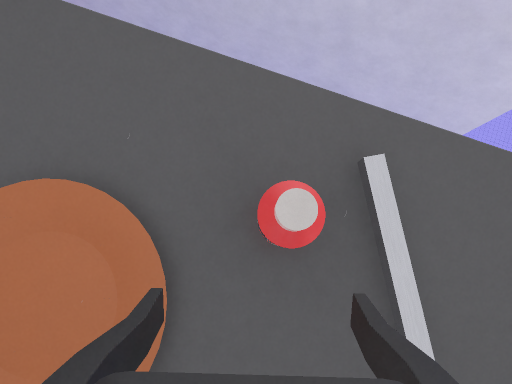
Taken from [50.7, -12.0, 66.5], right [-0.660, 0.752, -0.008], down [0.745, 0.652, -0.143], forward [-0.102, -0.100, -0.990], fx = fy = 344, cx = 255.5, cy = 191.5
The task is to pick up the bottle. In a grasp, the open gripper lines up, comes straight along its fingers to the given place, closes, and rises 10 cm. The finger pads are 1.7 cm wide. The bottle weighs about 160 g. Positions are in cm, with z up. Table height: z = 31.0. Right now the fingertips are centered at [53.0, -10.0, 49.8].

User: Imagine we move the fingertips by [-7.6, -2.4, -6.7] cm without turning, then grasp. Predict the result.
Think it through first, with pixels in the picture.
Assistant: Open fingertips: [240, 178] and [367, 181]
Their height above the table: 12.1 cm
Way in: clear.
The fingers overlap it by 1.3 cm from their tips.
They only catch its edge, so the first finger pushes it aside.
Answer: A finger catches its edge, and pushes it aside.
